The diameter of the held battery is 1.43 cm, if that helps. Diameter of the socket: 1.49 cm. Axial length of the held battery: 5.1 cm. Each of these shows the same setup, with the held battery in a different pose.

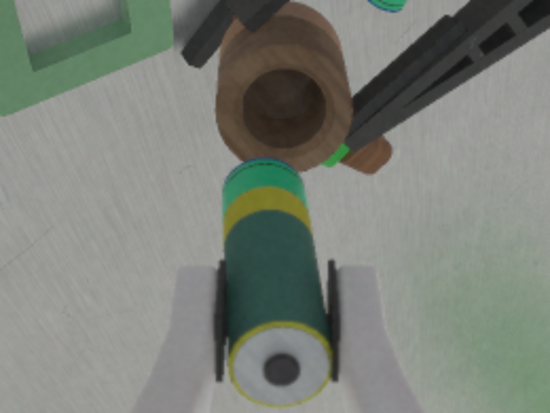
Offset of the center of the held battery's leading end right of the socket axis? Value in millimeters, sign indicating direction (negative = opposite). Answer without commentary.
-4
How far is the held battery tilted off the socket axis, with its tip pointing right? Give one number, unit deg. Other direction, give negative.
-2
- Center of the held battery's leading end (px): (263, 194)

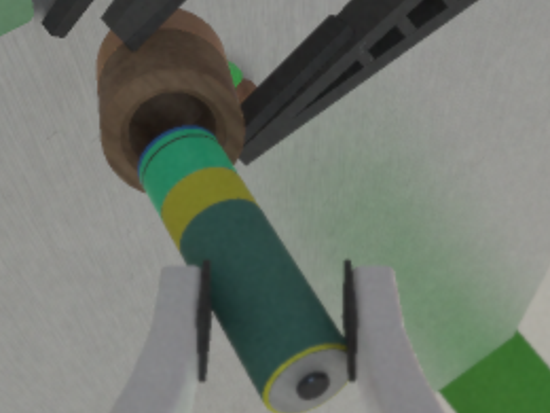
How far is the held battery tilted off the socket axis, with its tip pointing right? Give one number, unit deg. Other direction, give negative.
-15
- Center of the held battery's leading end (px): (177, 159)

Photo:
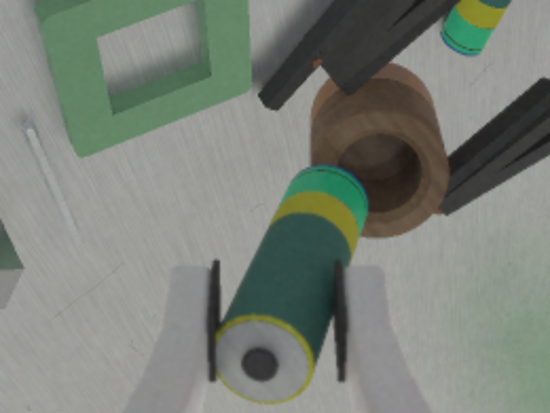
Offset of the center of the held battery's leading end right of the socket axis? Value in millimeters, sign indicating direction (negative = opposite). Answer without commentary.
-9
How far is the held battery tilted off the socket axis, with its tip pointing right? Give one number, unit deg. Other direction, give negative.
11
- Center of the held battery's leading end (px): (327, 202)

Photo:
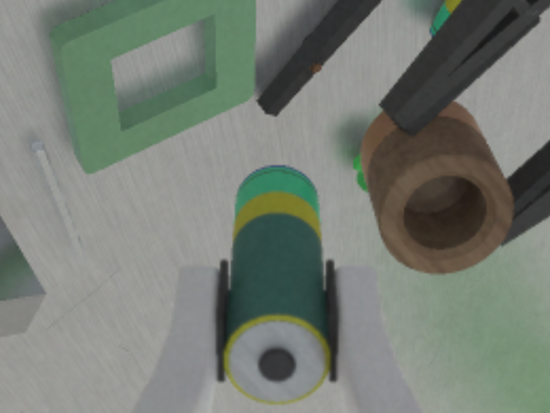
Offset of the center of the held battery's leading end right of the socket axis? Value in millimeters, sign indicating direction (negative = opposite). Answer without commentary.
-28
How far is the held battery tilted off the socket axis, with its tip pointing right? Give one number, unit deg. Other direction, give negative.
3
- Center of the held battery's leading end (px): (277, 202)

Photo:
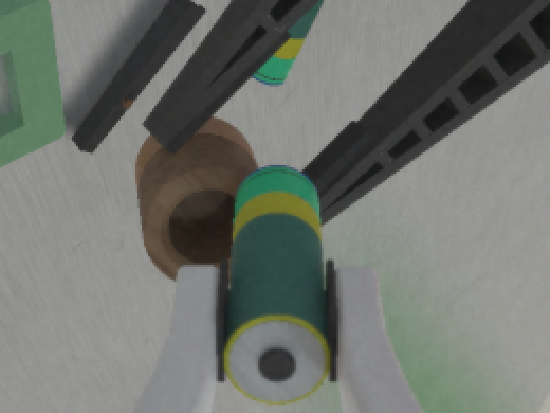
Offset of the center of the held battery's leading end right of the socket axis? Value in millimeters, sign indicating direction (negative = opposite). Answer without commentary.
13
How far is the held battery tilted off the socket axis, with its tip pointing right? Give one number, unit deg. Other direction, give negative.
9
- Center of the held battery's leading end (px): (277, 202)

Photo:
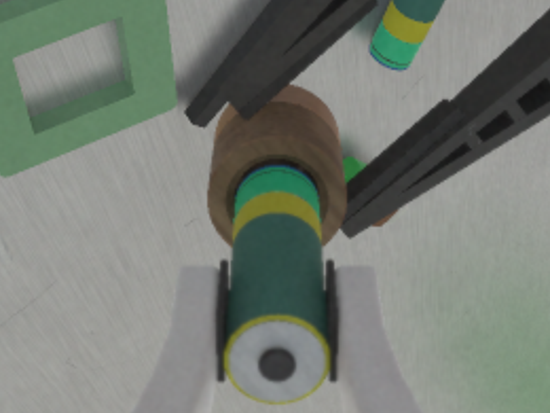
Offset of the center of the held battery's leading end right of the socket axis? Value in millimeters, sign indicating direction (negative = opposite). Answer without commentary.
0
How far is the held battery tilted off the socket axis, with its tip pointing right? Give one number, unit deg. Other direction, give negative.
0
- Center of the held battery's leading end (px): (277, 202)

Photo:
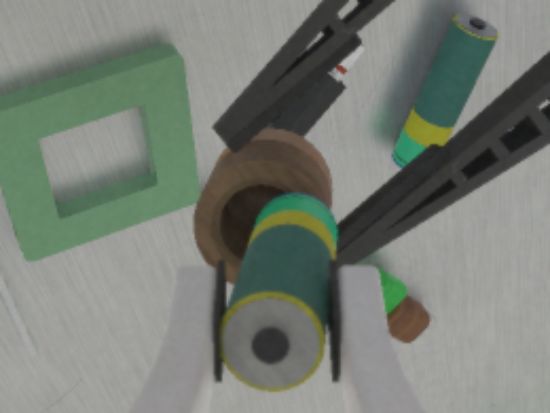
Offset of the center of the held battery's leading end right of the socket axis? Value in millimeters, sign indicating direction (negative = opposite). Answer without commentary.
6
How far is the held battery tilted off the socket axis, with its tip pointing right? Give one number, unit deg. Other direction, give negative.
1
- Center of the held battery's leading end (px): (296, 232)

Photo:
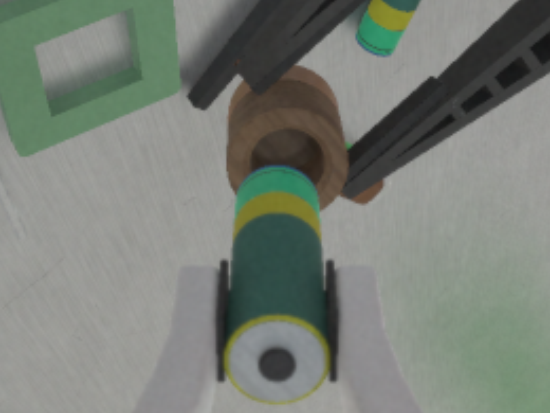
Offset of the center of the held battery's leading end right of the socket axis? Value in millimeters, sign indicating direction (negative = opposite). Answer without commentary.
-2
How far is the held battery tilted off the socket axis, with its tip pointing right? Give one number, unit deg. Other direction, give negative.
1
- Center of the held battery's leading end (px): (277, 202)
